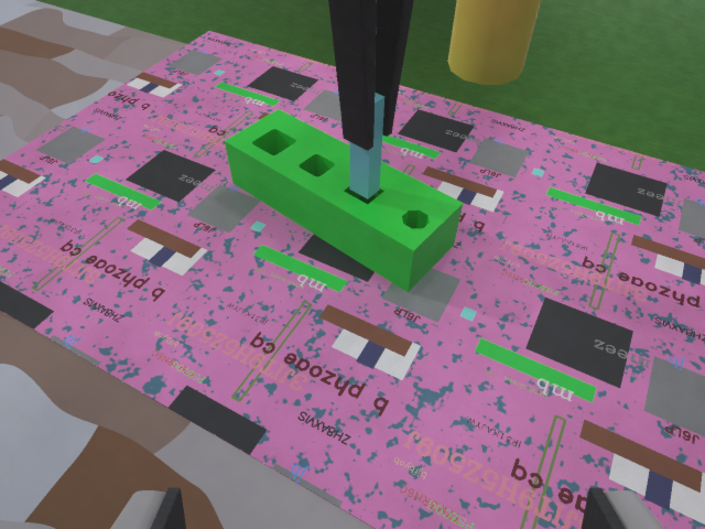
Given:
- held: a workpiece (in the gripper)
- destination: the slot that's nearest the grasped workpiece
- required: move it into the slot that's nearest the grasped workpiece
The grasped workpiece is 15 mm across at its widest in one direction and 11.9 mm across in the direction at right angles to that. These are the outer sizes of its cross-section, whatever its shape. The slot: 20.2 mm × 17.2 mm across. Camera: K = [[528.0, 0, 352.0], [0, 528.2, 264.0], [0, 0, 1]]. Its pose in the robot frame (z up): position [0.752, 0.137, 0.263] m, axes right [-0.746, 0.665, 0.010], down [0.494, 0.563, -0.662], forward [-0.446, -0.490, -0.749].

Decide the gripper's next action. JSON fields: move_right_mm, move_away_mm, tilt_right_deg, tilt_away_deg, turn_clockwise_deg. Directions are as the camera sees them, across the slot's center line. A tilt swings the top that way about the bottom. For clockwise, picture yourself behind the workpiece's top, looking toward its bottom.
{"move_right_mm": -0.4, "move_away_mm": 0.6, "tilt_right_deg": 0, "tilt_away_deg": 0, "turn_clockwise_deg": 0}
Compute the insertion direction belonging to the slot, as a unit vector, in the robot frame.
[0.00, 0.00, -1.00]
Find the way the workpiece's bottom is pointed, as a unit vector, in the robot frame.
[0.00, 0.01, -1.00]
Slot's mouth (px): (363, 190)
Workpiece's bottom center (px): (364, 189)
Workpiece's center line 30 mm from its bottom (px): (365, 150)
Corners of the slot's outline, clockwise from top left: (343, 190), (360, 177), (384, 190), (367, 204)
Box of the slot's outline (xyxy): [343, 177, 384, 204]
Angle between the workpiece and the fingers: 1°
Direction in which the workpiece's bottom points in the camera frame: [-0.01, 0.67, 0.75]
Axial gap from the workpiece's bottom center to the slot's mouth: 1.8 mm
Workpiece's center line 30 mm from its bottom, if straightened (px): (365, 151)
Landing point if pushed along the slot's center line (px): (364, 191)
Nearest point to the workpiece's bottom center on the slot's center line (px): (363, 188)
